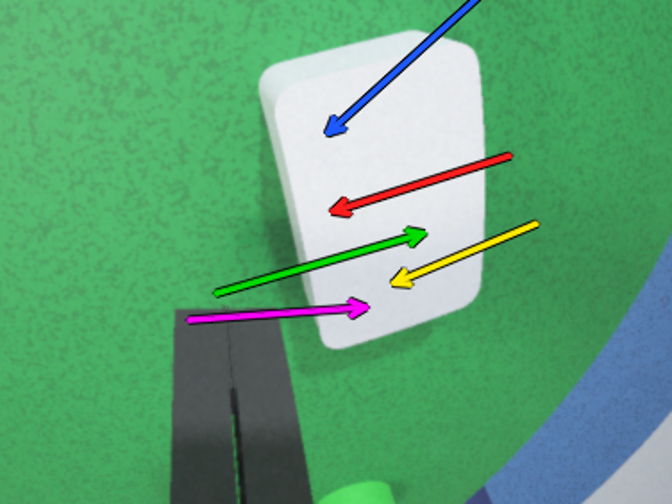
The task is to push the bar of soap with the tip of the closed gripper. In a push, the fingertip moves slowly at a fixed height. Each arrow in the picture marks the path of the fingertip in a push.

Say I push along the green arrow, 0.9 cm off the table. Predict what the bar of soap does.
It slides, and turns counterclockwise by about 50° (seen from above).
